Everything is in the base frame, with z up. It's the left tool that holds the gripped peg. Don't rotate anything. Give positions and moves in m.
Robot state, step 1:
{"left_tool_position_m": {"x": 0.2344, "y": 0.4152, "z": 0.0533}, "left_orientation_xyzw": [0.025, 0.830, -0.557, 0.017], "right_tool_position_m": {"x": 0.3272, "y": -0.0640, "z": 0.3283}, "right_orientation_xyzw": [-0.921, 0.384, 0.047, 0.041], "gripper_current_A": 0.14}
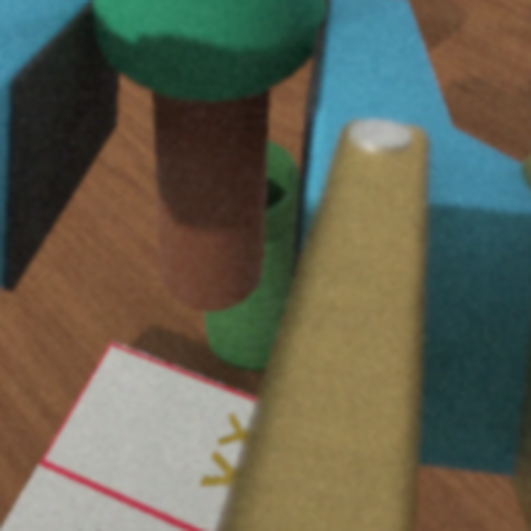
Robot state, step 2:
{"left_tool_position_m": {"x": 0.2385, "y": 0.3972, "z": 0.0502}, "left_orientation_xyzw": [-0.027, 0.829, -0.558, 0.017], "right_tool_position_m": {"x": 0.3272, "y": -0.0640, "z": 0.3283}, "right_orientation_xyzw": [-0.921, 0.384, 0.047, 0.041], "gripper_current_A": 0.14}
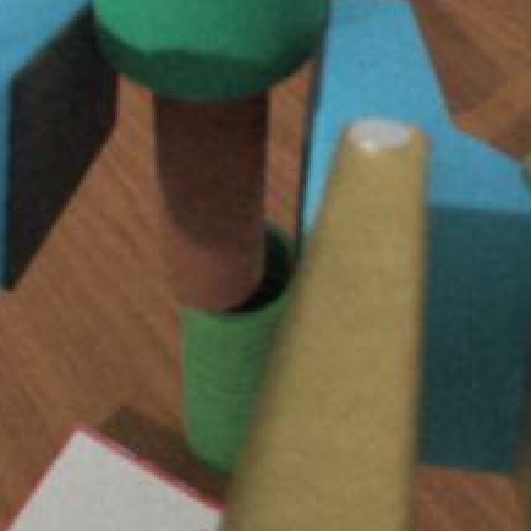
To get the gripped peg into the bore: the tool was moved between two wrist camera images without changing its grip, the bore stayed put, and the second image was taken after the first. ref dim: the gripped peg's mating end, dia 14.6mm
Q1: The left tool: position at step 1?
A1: {"x": 0.2344, "y": 0.4152, "z": 0.0533}
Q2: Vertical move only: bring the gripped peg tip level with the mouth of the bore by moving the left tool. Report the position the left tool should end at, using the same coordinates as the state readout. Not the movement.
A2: {"x": 0.2385, "y": 0.3972, "z": 0.0486}
